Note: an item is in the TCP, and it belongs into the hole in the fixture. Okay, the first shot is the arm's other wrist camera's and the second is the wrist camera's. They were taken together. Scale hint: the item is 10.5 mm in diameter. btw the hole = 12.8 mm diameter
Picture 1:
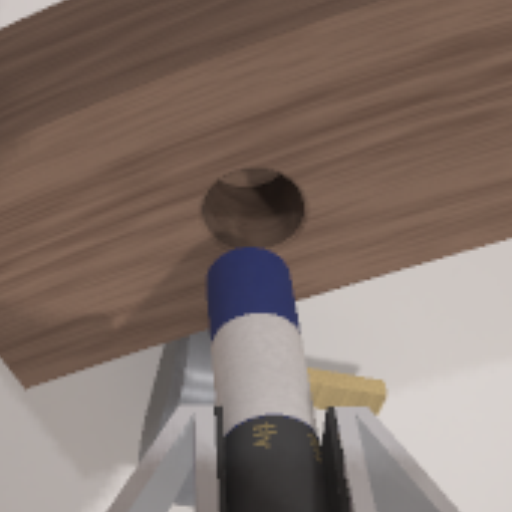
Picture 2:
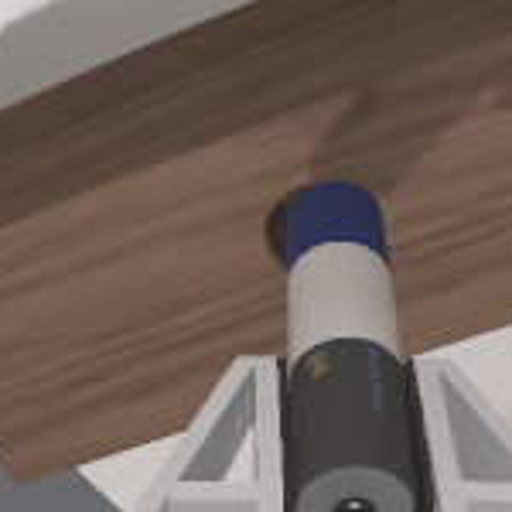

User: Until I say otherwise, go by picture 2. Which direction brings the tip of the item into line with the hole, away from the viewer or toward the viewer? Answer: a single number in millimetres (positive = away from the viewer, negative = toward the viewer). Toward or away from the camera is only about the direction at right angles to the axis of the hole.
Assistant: 5

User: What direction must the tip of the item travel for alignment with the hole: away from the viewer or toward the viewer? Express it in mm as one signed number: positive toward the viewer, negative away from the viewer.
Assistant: -5

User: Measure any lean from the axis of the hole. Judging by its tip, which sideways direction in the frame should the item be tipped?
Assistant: Left
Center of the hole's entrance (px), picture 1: [253, 212]
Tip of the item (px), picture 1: [247, 278]
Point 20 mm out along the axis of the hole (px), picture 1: [264, 317]
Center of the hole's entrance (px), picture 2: [321, 232]
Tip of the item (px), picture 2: [334, 220]
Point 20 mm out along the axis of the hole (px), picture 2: [333, 335]
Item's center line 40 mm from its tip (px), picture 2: [352, 475]
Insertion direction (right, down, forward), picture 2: [0.02, -0.71, 0.70]
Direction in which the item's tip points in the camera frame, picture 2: [0.06, -0.71, 0.70]
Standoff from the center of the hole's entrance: 6 mm
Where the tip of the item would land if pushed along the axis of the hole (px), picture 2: [330, 191]
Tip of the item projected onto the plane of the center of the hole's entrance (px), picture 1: [245, 247]

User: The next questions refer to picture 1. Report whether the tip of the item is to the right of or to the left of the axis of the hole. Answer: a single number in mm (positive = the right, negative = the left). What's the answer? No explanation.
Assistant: -1

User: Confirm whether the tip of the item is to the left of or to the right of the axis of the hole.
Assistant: Left

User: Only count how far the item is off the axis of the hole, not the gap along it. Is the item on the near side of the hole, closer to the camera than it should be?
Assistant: No

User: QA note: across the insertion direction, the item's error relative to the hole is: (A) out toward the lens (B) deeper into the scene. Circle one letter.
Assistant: B
